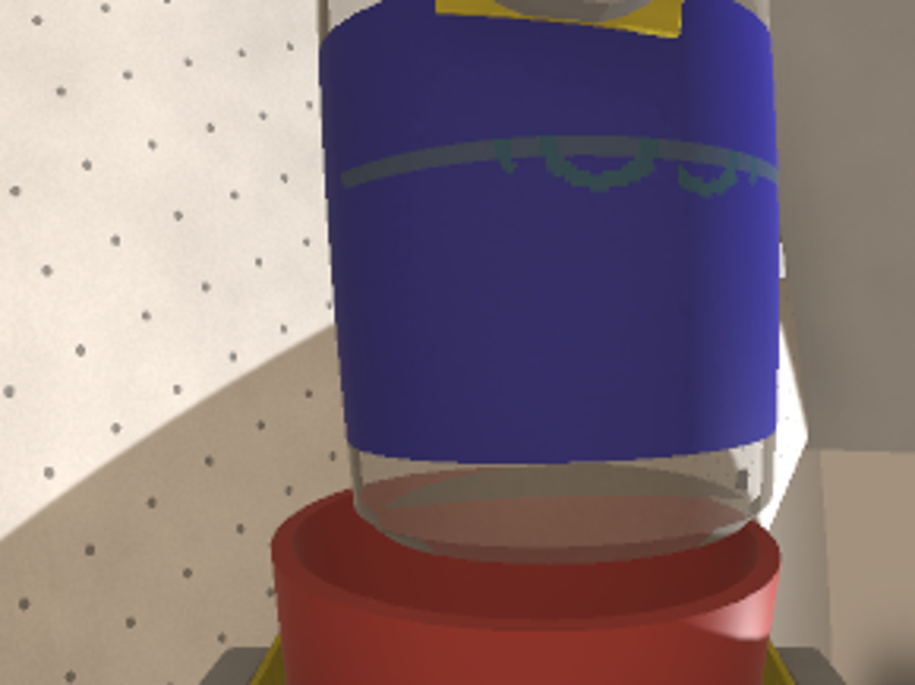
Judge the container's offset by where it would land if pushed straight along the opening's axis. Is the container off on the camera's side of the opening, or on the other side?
the other side

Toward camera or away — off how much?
3.3 mm away from the camera.

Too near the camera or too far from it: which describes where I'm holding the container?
Too far from it.

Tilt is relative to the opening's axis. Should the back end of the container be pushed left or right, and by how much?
Right, 4°

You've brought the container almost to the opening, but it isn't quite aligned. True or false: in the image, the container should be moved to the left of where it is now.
True
